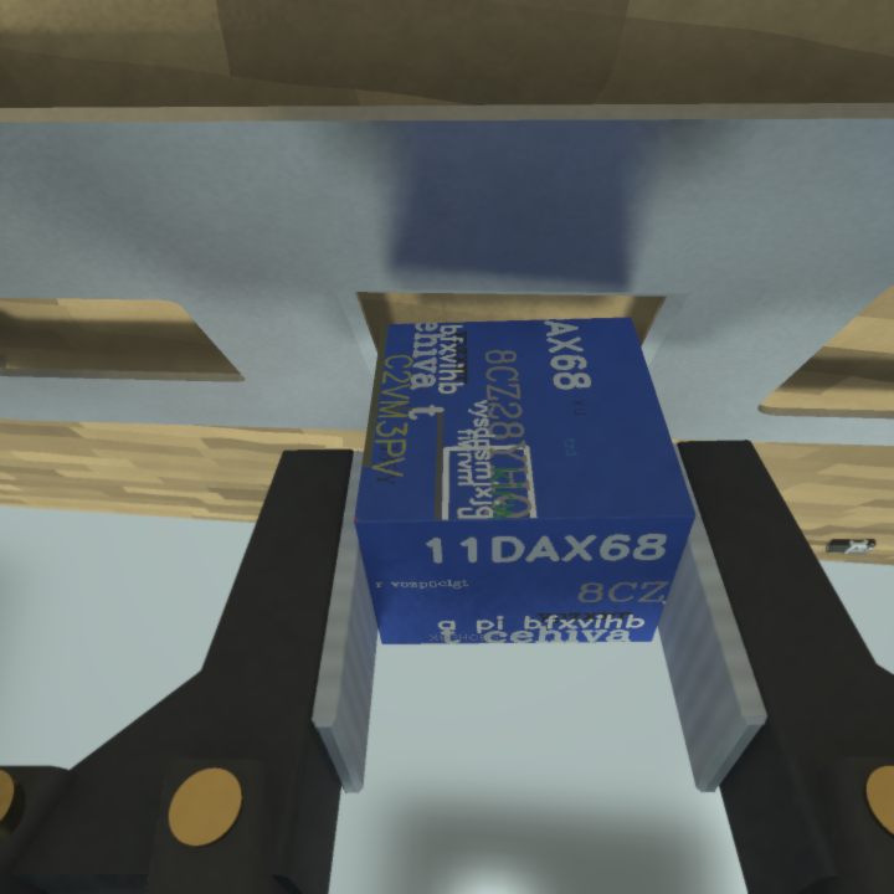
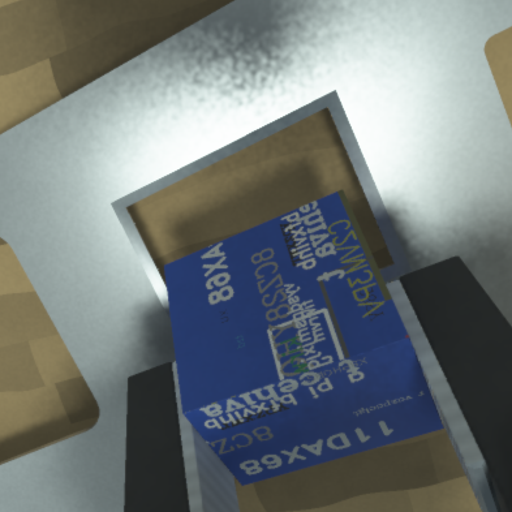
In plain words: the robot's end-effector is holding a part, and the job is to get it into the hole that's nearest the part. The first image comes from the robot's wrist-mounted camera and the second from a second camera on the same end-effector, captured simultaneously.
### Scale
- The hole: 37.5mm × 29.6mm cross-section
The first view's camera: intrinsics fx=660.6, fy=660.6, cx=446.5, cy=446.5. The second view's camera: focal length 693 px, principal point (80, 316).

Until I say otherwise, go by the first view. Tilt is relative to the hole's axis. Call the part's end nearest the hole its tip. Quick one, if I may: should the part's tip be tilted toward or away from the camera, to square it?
Toward
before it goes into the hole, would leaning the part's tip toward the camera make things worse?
no
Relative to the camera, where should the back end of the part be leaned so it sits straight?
Away from the camera
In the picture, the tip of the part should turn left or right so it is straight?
right
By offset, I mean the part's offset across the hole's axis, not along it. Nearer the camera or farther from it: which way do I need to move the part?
Farther from it.
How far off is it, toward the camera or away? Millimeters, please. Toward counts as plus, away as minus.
+5.0 mm
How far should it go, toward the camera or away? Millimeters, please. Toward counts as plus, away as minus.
-5.0 mm
